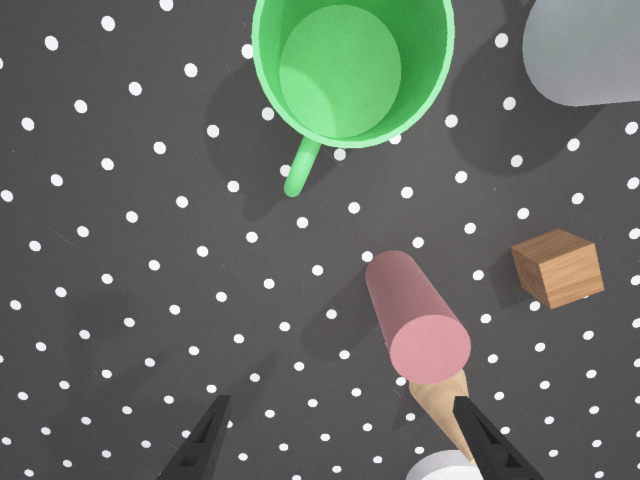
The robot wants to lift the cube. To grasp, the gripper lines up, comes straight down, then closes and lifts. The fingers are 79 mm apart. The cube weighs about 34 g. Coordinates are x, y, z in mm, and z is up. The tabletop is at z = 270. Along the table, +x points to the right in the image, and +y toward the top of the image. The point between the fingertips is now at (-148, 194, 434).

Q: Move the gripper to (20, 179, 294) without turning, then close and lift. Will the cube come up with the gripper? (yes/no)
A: yes
